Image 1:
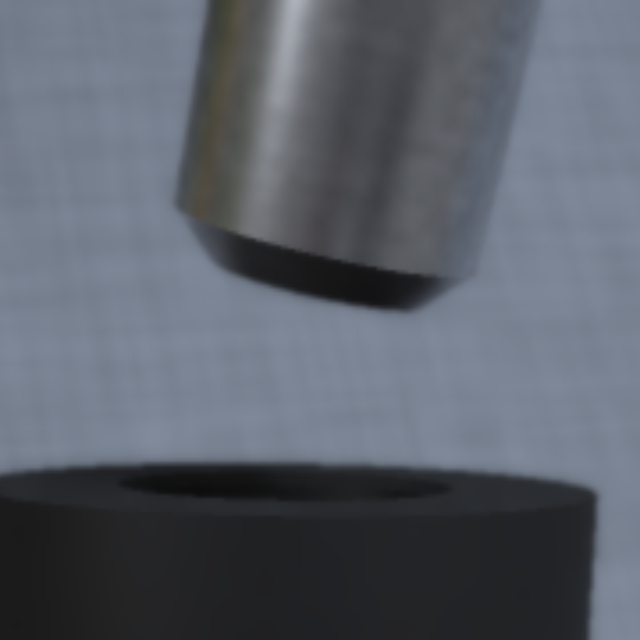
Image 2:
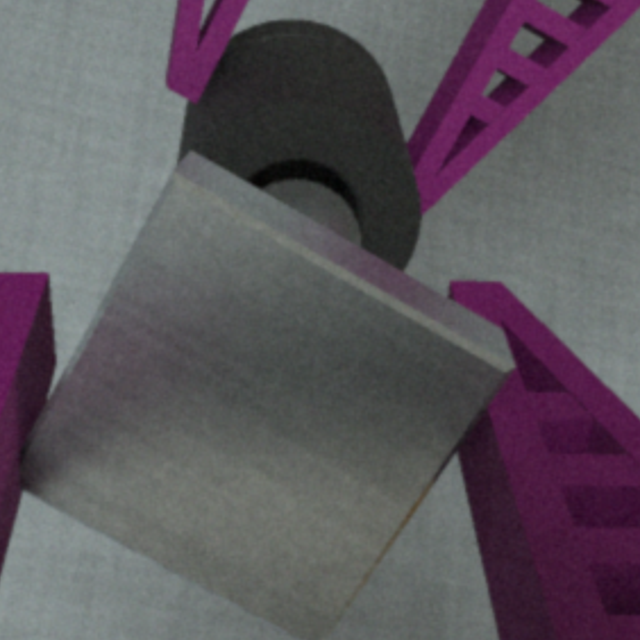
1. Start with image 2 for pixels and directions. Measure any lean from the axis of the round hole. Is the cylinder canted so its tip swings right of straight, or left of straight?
Right

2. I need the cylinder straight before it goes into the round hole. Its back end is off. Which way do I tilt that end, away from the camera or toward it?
Away from the camera.

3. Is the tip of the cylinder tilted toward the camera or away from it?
away

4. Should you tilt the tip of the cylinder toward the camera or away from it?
toward

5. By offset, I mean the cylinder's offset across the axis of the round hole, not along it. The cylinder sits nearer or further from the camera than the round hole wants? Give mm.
Nearer, 2.5 mm.
